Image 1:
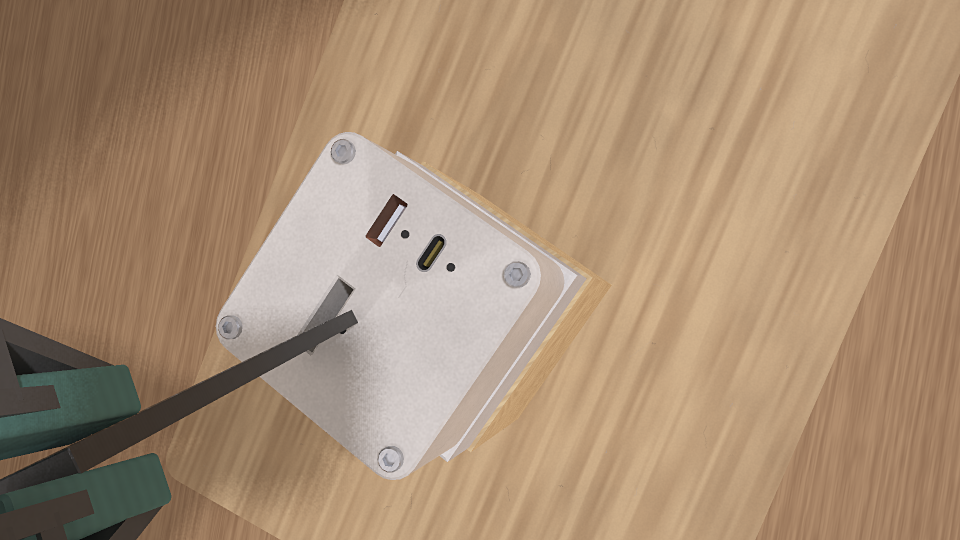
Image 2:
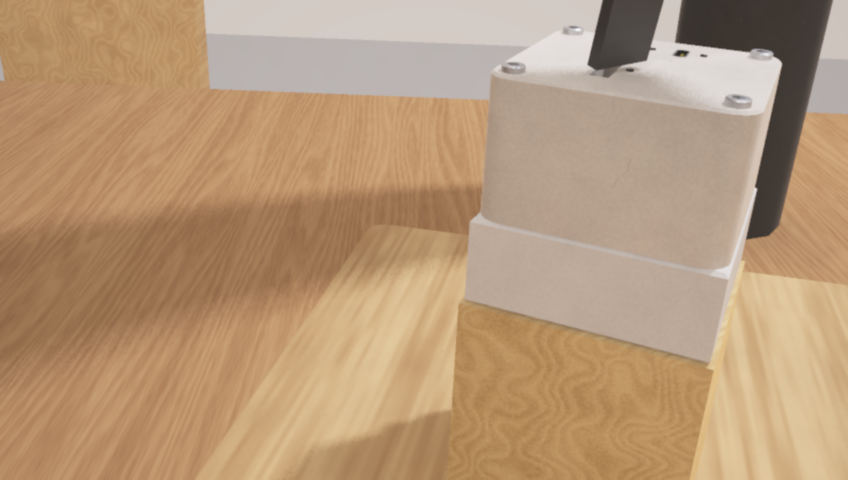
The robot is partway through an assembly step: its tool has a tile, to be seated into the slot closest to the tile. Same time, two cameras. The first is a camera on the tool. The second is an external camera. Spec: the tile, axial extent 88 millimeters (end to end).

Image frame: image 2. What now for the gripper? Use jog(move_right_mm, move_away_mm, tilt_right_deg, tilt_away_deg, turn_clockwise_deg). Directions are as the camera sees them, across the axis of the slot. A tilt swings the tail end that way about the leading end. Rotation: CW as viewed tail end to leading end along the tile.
jog(-2.5, 2.7, -6, 9, -31)
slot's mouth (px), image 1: x=324, y=315
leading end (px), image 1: x=325, y=330
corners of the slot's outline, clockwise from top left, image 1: x=337, y=277, x=352, y=289, x=310, y=352, x=296, y=340
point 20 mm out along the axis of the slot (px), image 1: x=280, y=316
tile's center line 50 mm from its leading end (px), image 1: x=202, y=392
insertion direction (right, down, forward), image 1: [0.25, 0.05, 0.97]
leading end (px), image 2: x=617, y=63
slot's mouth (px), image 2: x=606, y=67
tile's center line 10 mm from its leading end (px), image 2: x=627, y=23
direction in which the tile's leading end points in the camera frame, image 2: [-0.11, 0.81, 0.58]
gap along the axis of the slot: 1.9 mm
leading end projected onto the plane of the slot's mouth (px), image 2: x=616, y=71
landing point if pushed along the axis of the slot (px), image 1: x=328, y=329

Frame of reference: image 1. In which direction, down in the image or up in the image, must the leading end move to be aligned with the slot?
up
